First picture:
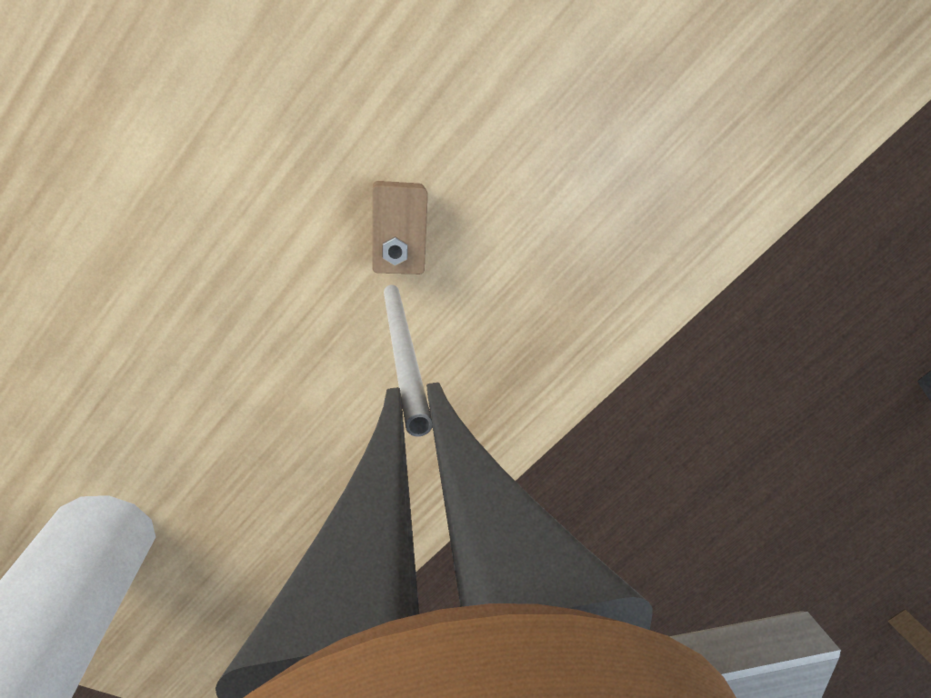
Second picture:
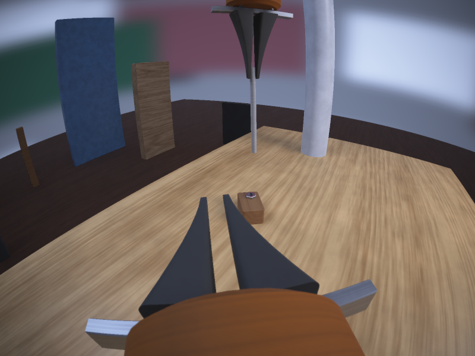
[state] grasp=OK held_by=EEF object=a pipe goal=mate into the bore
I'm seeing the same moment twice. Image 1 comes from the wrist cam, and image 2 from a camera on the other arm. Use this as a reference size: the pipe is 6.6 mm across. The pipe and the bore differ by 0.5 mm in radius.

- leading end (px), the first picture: (391, 292)
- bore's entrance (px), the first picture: (395, 252)
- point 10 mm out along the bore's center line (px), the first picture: (395, 256)
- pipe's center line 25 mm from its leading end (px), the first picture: (395, 312)
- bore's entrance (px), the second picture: (250, 194)
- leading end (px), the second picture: (254, 152)
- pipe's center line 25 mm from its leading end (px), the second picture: (253, 133)
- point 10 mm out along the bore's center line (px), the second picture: (250, 188)
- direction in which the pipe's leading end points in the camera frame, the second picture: [0.04, 0.88, 0.48]
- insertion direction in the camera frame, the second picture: [0.00, 0.89, 0.46]
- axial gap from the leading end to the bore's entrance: 60.2 mm
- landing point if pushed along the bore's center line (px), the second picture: (252, 193)
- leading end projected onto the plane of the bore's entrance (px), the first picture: (389, 256)

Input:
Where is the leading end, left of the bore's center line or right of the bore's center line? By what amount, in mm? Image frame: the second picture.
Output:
2.5 mm right

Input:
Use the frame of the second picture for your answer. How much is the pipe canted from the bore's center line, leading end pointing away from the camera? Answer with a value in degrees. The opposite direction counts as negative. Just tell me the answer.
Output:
+1

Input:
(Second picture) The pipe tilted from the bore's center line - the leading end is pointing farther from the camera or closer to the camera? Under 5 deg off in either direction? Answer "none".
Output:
none

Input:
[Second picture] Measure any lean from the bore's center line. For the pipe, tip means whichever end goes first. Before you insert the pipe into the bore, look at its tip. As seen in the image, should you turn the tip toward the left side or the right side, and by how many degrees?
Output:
The left side, 2 degrees

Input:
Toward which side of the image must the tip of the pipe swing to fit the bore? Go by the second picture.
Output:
Left

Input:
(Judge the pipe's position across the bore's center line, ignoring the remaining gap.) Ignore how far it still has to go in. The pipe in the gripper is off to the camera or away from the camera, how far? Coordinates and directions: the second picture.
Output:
Away from the camera, 3.1 mm.
